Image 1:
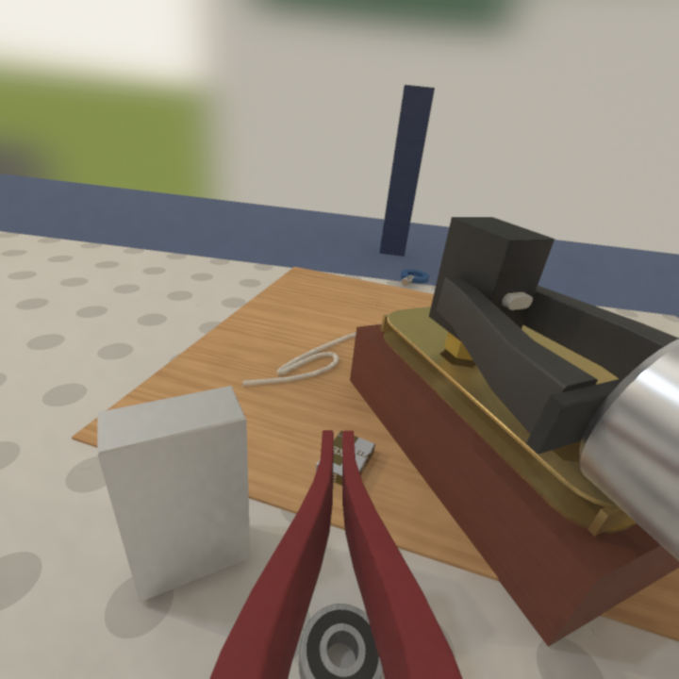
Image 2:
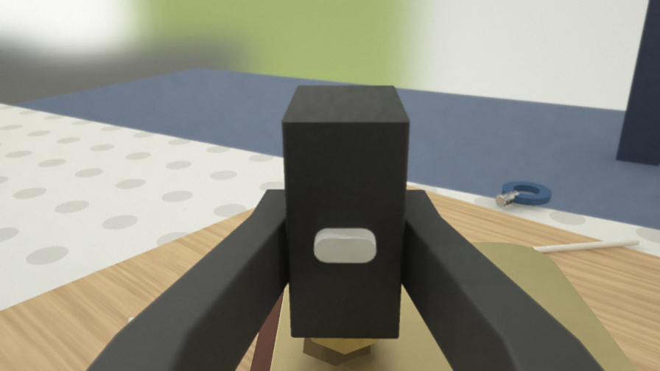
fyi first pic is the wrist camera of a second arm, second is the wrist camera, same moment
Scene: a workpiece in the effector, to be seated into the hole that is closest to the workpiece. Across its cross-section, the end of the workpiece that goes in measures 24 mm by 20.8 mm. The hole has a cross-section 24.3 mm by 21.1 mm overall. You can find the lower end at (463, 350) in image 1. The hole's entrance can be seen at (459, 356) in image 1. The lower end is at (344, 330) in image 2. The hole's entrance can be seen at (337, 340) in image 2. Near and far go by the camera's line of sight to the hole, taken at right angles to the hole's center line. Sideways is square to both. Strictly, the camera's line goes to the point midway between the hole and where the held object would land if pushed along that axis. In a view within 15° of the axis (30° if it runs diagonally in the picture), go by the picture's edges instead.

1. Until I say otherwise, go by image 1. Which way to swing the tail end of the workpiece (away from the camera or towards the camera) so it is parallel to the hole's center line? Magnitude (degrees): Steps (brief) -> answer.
Lower end at (463, 350)
50 mm back along its center line: (487, 270)
If it were straight, that would be at (487, 270)
The difference has a component of 0.0 px away from the camera
At about 0.54 px/mm, that's 0.0 / 0.54 = 0.0 mm
Its tail end leans asin(0.0 / 50) = 0° that way
So: 0°
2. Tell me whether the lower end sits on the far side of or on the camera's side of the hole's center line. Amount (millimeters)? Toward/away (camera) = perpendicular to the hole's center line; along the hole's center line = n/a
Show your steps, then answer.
Image 1: lower end at (463, 350), hole at (459, 356)
Image 2: lower end at (344, 330), hole at (337, 340)
Let g be the gap along the axis, d the offset away from image 1's camera, and s the offset to the right in image 1
s ≈ 1.4 mm
In image 1 it looks 4.1 mm out along the axis: 0.88 g + 0.48 d = 4.1
In image 2 it looks 2.4 mm across the axis (right is positive): 0.73 d + 0.68 s = 2.4
Solving: g = 3.6 mm, d = 2.0 mm
So: 2.0 mm to the far side
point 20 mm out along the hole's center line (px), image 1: (468, 327)
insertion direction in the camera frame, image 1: [-0.09, 0.86, 0.50]
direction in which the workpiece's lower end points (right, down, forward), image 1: [-0.09, 0.86, 0.50]
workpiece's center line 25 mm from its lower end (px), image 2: (345, 260)
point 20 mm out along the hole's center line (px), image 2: (336, 286)
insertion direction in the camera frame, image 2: [0.01, 0.93, 0.37]
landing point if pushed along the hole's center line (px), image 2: (344, 339)
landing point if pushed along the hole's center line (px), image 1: (462, 355)
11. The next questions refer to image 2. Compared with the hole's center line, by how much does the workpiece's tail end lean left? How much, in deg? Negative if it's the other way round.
0
